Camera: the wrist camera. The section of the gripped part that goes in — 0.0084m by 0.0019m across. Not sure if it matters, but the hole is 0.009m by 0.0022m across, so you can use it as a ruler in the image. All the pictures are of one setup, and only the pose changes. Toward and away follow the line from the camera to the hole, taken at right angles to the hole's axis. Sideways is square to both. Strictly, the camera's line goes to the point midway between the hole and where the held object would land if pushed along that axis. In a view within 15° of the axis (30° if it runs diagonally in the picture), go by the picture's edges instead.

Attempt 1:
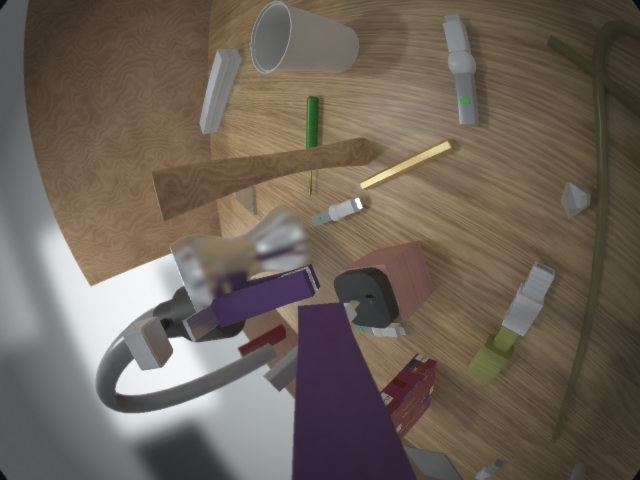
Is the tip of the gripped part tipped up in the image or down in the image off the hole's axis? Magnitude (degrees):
up, 11 deg
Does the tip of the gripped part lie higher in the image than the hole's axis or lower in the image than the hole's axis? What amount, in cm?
higher, 0.24 cm
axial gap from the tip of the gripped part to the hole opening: 1.12 cm

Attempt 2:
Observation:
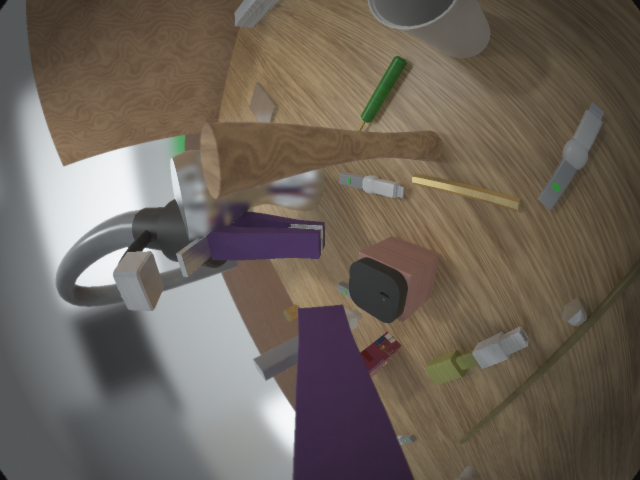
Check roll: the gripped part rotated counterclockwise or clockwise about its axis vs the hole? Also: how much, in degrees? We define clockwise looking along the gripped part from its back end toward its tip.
0 deg
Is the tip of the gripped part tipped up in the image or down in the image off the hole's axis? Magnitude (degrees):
0 deg
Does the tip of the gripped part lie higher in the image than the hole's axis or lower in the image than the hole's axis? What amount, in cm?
0.00 cm
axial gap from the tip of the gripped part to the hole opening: 2.50 cm

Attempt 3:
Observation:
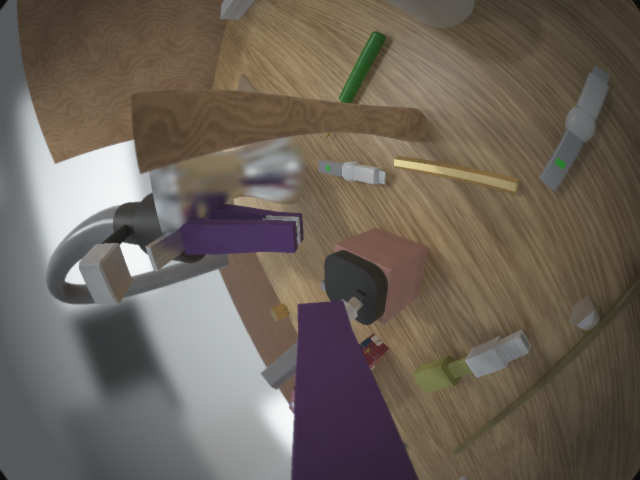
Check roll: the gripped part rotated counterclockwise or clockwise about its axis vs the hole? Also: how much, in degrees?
clockwise, 10 deg
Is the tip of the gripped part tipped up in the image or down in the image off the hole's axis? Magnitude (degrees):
up, 13 deg
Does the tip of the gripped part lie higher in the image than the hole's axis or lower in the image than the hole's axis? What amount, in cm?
lower, 0.24 cm
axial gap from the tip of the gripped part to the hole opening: 0.43 cm

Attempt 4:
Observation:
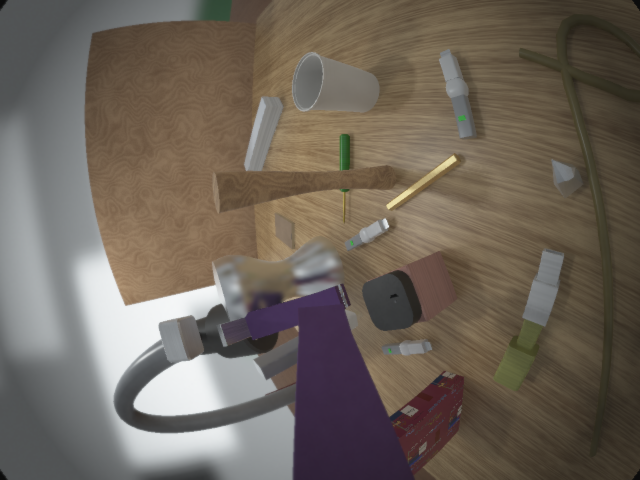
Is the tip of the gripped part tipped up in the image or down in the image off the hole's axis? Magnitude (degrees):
up, 7 deg
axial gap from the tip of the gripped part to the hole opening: 2.94 cm

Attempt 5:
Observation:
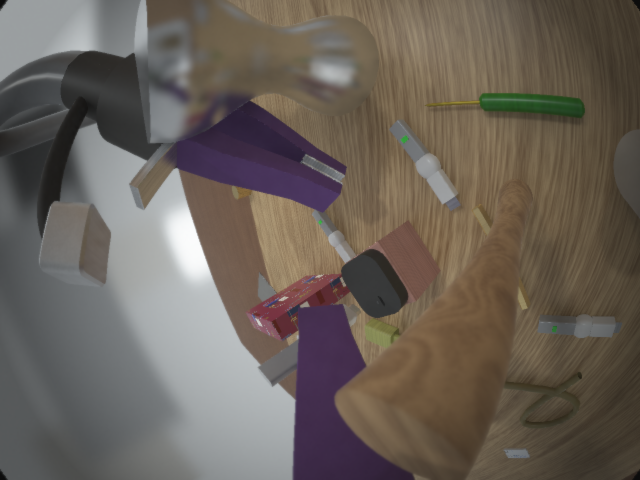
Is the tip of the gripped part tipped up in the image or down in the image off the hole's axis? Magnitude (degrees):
0 deg
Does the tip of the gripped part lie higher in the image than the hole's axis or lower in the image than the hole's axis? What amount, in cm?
higher, 0.75 cm
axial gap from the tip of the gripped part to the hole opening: 2.04 cm

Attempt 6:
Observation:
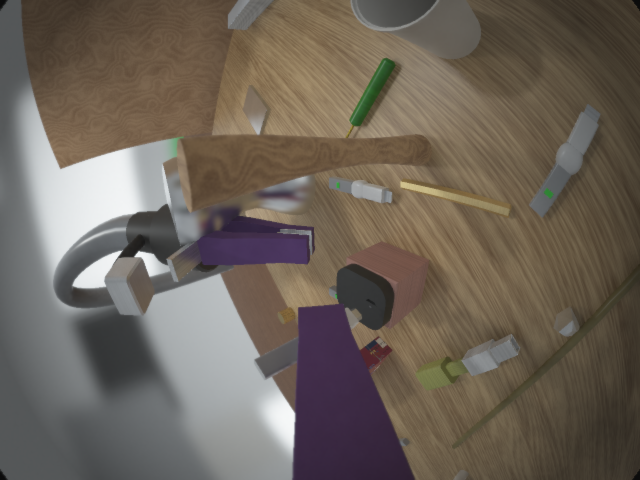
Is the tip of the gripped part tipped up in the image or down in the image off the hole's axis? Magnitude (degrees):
0 deg
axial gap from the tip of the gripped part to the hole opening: 1.63 cm

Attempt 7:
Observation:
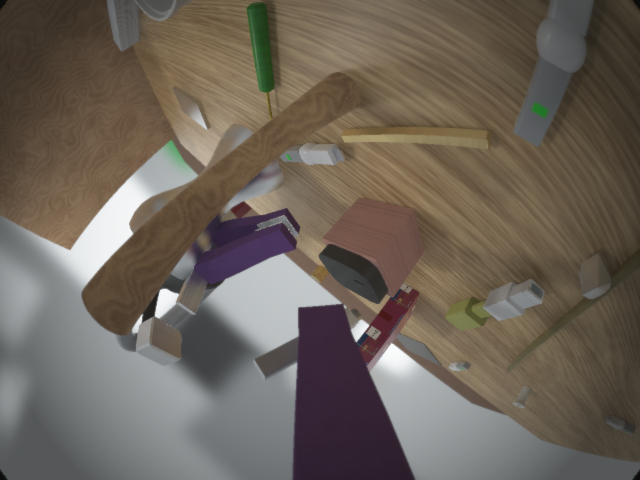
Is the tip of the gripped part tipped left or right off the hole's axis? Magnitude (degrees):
right, 17 deg
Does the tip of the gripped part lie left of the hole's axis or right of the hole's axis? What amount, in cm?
right, 1.08 cm
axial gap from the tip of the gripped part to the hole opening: 1.36 cm

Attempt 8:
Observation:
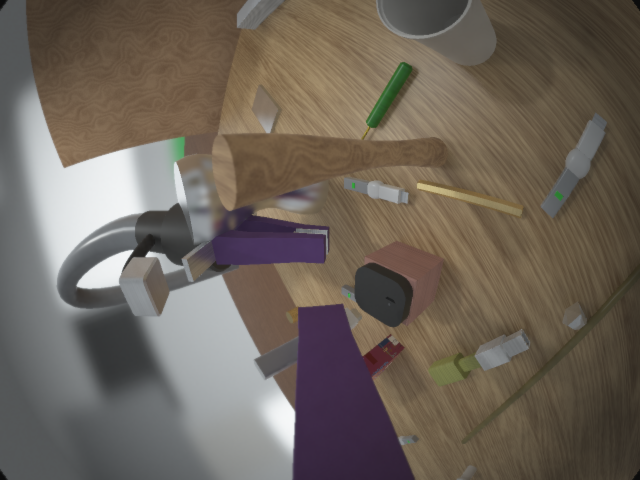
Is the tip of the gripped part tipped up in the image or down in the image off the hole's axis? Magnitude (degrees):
0 deg
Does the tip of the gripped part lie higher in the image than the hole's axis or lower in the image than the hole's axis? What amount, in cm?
higher, 0.48 cm
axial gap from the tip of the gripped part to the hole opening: 2.83 cm
